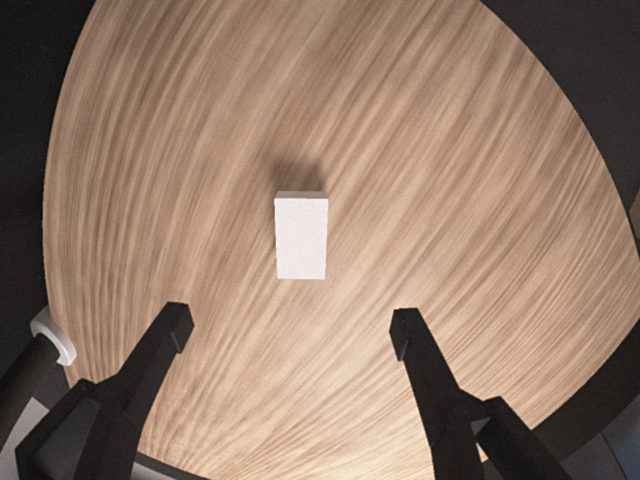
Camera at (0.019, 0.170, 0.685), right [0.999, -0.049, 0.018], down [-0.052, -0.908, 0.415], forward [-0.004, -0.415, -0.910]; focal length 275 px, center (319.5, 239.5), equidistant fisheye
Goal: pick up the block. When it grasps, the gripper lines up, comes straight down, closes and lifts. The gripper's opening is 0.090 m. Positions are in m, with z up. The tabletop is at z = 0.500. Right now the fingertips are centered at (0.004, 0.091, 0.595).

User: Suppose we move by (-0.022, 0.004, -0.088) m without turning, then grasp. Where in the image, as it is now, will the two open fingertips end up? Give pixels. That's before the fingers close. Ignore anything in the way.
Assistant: (208, 233) and (330, 235)

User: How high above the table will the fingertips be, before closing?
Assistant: 0.007 m

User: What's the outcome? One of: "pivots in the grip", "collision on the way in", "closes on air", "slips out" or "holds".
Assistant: holds
